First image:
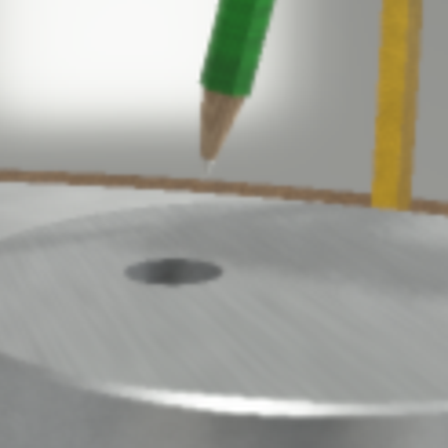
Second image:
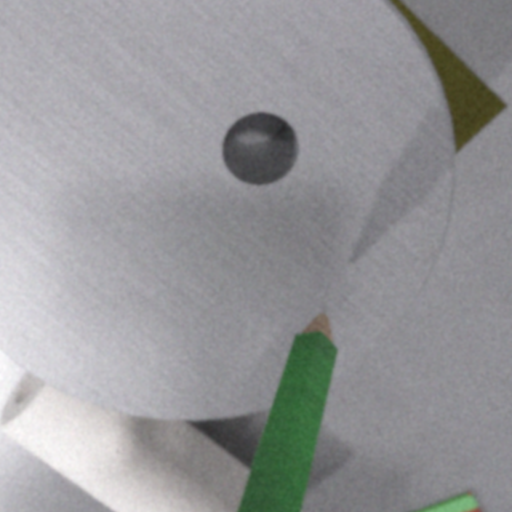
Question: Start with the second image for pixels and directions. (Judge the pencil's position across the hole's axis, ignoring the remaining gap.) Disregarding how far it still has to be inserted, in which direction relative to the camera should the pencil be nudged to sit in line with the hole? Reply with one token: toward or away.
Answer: toward

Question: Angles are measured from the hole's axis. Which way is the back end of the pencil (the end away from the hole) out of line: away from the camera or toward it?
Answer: Toward it

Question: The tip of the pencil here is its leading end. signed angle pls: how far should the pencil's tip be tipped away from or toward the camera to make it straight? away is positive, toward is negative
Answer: -4.6°

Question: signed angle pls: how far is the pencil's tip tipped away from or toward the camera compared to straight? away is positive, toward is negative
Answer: +4.6°

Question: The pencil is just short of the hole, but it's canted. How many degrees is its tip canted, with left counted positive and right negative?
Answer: -13.6°

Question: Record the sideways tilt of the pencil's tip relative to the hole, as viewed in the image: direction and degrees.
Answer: Right, 13.6°

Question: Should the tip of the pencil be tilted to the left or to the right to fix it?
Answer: The tip should be tilted to the left.

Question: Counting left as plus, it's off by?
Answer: -4.6 mm
